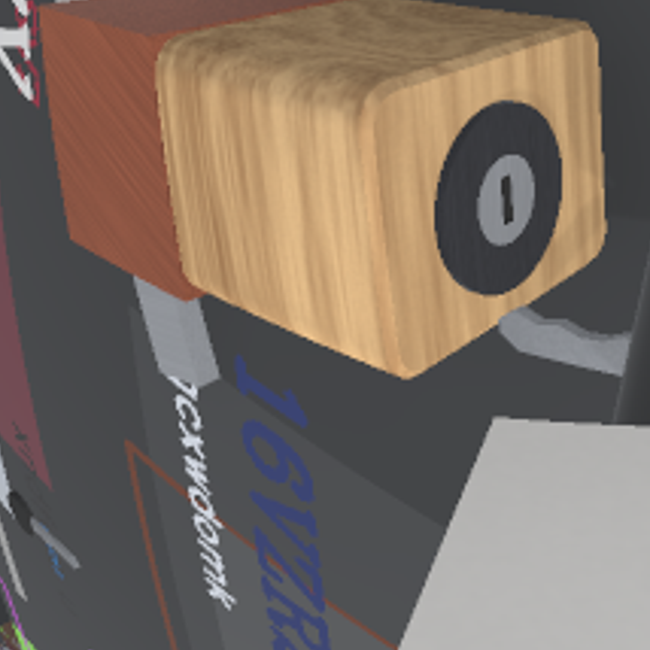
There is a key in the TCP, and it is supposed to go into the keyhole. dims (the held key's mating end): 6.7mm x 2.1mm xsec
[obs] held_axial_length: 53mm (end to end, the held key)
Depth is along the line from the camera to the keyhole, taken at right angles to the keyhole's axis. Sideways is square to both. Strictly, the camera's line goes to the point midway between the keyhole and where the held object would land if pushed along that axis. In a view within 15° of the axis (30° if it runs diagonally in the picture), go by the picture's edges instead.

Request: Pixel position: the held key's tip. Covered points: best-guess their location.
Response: (503, 322)
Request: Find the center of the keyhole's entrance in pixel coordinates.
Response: (507, 199)
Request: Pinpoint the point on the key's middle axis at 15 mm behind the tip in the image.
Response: (595, 344)
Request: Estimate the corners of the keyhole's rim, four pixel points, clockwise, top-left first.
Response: (500, 178), (510, 173), (513, 220), (503, 225)
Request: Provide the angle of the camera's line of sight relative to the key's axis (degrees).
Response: 54°
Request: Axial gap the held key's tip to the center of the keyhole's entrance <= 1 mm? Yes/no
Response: yes
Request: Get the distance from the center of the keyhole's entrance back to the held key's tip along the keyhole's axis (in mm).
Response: 0.2 mm
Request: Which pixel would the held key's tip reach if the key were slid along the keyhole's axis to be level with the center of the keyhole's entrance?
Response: (502, 322)
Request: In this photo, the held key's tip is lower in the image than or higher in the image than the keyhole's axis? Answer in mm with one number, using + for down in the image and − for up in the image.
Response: 16.7
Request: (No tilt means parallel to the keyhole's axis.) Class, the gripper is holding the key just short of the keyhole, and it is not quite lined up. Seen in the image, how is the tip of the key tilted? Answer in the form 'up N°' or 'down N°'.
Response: down 2°
